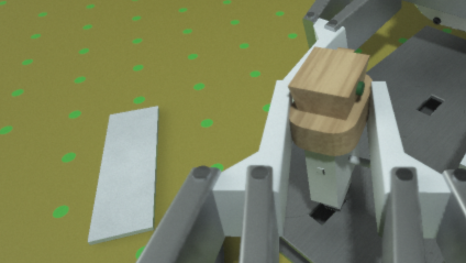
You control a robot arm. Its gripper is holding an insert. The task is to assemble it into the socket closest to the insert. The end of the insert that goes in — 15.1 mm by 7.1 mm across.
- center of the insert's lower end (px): [338, 196]
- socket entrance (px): [327, 206]
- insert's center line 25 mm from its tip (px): [335, 157]
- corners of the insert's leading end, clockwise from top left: [336, 182], [350, 185], [340, 211], [325, 207]
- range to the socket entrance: 18.3 cm
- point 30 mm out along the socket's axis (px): [326, 159]
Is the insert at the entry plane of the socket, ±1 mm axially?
yes
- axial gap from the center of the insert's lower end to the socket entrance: 0 mm
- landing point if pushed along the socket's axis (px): [338, 196]
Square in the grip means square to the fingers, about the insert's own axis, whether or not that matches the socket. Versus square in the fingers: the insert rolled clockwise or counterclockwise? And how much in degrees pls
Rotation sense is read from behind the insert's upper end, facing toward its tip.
20 deg clockwise
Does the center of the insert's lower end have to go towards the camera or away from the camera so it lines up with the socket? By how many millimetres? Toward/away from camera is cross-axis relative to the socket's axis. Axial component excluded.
5 mm towards
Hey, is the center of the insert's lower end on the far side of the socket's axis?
yes
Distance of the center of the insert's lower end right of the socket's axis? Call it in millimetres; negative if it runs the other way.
+5
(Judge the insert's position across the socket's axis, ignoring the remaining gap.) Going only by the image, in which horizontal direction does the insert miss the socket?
Rightward
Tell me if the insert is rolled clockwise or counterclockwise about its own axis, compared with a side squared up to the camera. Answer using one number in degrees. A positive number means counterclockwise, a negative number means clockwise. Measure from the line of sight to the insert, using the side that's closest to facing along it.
-22
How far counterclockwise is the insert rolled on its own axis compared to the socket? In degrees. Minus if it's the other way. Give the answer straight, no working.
+20
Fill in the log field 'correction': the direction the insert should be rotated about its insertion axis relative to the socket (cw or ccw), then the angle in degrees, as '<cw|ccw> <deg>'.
cw 20
